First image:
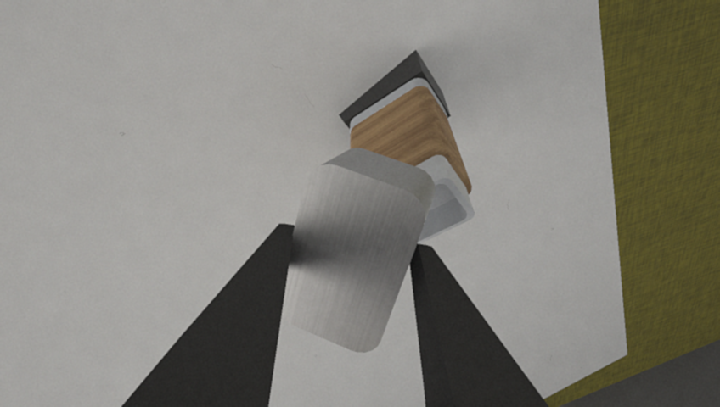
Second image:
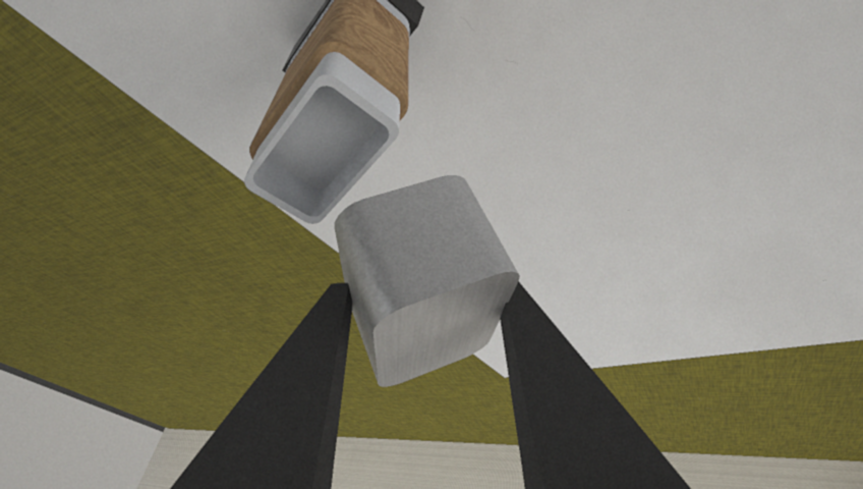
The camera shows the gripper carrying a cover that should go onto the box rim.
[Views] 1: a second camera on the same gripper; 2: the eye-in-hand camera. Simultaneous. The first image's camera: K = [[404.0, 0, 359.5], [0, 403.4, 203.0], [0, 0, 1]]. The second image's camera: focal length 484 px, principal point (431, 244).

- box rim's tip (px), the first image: (413, 221)
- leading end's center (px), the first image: (368, 230)
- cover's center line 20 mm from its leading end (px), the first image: (347, 260)
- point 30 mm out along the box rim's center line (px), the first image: (425, 293)
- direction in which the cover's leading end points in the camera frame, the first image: [0.27, -0.29, 0.92]
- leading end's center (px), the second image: (401, 247)
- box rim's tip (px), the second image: (319, 157)
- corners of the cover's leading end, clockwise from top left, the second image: (329, 207), (471, 167), (449, 274), (349, 308)
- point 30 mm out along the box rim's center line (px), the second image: (296, 242)
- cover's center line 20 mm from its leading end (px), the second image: (437, 328)
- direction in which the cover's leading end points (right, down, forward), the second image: [-0.38, -0.80, 0.46]
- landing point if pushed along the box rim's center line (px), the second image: (402, 194)
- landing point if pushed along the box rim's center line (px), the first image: (367, 186)
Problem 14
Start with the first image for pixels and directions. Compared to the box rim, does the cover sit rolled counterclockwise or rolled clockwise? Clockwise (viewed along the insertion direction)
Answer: counterclockwise
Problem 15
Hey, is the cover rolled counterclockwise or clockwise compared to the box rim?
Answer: counterclockwise
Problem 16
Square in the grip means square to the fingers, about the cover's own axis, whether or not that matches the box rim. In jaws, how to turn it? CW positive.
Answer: -3.7°
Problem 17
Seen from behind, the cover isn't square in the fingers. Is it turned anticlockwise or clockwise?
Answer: clockwise
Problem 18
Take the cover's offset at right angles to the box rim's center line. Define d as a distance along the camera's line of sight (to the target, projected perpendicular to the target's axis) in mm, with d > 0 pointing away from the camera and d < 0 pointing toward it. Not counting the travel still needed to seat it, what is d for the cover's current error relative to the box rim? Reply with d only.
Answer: -17.0
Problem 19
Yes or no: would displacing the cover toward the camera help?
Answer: No
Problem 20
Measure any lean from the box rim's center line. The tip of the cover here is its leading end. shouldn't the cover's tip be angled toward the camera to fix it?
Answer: yes
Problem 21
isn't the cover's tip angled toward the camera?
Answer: no
